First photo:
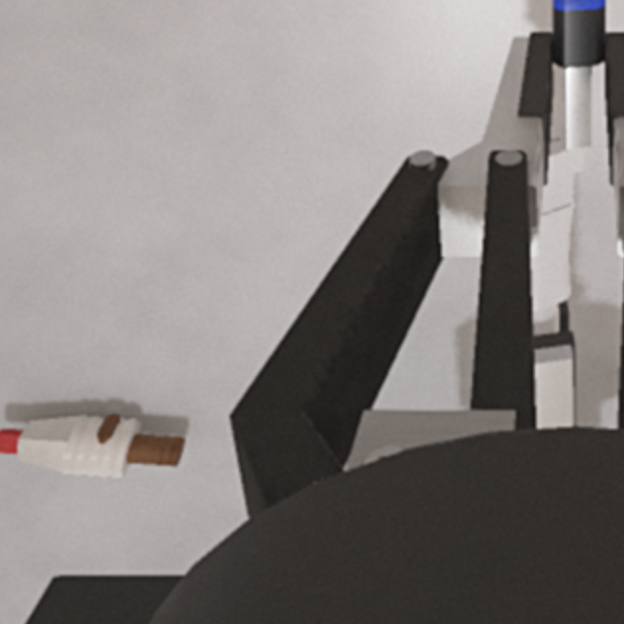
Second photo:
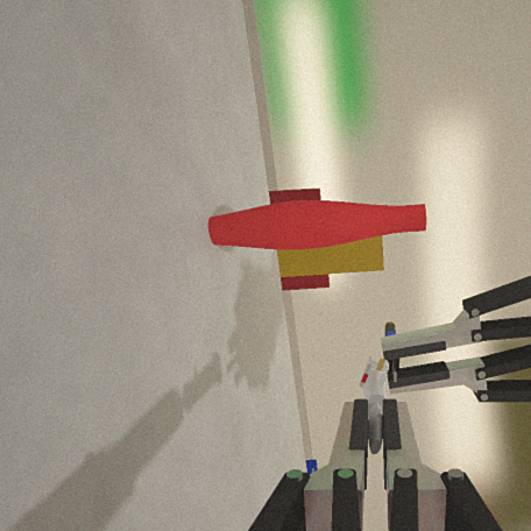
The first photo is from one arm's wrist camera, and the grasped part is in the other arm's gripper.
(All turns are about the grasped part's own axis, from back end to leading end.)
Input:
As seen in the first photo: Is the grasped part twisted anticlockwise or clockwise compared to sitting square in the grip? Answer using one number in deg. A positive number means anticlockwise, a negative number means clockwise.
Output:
+22

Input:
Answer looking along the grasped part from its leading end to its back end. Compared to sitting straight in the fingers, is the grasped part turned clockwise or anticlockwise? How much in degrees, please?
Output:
anticlockwise, 22°

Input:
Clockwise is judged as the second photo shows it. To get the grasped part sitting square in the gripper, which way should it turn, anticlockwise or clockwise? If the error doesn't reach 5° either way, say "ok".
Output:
anticlockwise
